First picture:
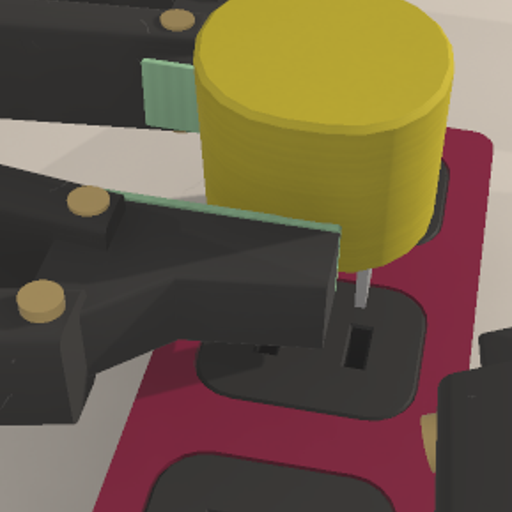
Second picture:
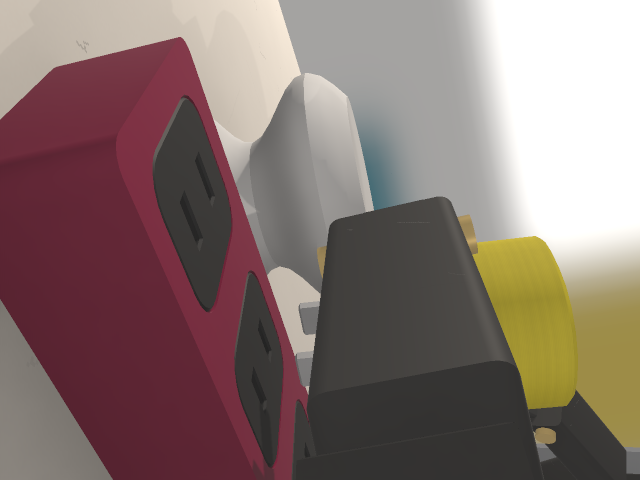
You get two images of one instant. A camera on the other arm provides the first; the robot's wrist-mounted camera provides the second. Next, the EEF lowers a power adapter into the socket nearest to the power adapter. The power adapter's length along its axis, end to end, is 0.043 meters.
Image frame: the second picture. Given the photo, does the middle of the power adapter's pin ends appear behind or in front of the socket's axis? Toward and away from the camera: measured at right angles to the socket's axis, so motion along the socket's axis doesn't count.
in front
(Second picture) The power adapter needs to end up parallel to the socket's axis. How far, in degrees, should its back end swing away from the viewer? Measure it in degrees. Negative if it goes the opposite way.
-3
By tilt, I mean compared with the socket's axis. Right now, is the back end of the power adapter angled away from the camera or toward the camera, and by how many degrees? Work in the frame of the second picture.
Away from the camera, 3 degrees
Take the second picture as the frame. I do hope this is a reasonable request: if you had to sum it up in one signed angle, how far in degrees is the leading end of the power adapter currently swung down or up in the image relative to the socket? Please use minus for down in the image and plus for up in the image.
+4°
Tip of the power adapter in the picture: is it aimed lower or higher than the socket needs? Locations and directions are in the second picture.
higher
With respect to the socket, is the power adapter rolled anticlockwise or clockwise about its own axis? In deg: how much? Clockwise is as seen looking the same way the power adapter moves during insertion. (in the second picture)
1° anticlockwise
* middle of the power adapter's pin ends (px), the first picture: (318, 285)
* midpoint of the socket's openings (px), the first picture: (314, 339)
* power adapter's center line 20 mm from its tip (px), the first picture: (321, 188)
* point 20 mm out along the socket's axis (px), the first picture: (320, 241)
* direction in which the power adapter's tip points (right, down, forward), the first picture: [-0.07, 0.62, 0.78]
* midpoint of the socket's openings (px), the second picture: (262, 364)
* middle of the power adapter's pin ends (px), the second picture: (299, 343)
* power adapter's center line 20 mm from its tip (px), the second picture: (415, 331)
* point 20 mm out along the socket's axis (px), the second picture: (373, 345)
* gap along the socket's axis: 7.7 mm
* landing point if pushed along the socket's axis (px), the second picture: (256, 351)
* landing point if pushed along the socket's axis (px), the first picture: (316, 320)
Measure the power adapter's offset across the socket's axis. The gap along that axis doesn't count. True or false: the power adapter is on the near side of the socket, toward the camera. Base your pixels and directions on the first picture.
False
